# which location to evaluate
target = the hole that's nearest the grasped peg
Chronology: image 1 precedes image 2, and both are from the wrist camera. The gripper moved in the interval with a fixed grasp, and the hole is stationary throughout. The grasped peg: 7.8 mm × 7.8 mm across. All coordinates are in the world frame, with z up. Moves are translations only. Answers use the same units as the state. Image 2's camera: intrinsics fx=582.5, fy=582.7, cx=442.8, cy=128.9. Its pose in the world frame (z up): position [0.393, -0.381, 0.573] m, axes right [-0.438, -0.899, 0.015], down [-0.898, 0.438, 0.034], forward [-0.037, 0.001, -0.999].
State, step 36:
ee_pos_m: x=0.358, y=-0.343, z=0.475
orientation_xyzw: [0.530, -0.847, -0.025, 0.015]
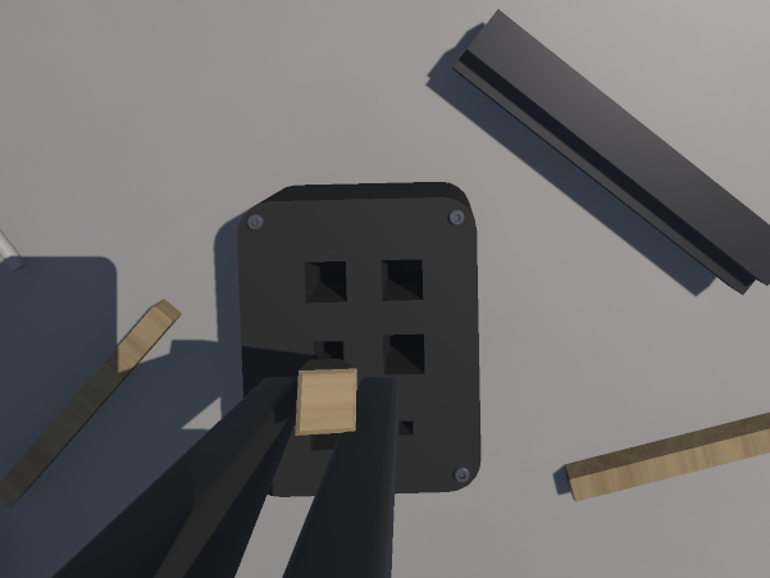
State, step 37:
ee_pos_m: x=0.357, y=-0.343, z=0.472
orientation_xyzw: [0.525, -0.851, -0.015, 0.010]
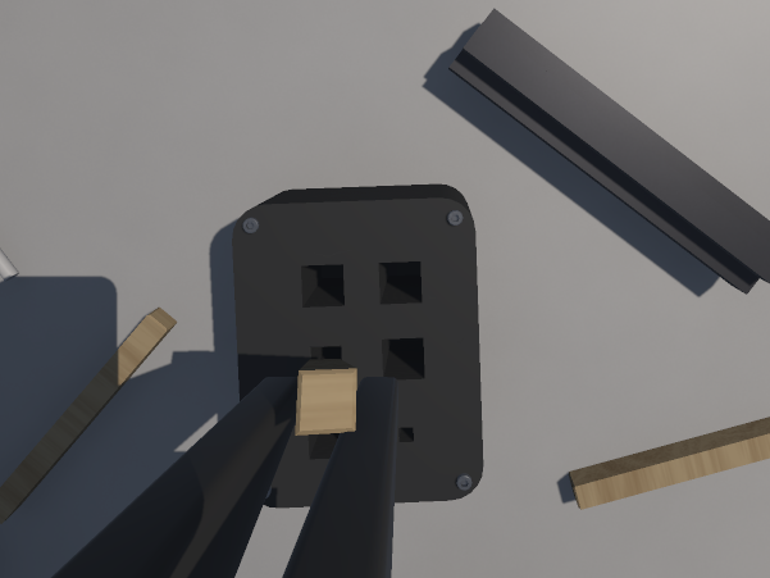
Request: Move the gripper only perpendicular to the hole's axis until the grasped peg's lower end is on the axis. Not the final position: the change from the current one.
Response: x=0.000, y=0.001, z=0.000
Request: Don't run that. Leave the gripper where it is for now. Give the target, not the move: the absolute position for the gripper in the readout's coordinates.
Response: x=0.357, y=-0.343, z=0.472
